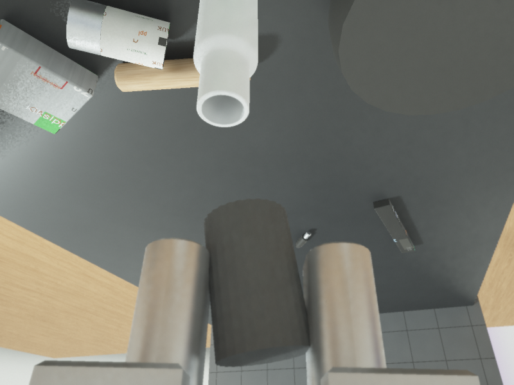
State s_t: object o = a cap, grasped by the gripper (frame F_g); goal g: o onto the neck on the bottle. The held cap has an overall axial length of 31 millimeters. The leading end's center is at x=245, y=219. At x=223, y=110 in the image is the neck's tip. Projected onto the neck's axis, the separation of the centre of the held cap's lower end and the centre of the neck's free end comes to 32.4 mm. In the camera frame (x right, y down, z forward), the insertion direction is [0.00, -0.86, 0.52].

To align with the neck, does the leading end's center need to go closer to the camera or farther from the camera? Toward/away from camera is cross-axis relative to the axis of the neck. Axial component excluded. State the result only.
Closer
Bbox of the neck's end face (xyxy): [196, 91, 249, 127]
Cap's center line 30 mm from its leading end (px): x=264, y=350
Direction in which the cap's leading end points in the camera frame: [-0.14, -0.85, 0.51]
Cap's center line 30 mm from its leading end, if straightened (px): x=243, y=352
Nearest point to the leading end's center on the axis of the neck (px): x=217, y=214
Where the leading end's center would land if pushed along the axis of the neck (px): x=246, y=117
